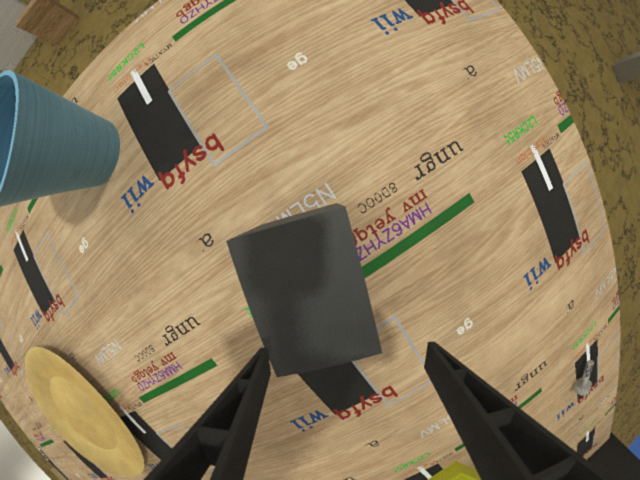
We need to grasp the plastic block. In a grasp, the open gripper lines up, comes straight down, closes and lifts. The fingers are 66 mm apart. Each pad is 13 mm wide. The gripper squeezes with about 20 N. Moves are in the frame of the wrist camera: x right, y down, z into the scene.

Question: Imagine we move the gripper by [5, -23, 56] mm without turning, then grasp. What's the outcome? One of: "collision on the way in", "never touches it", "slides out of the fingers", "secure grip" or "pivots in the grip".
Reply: collision on the way in
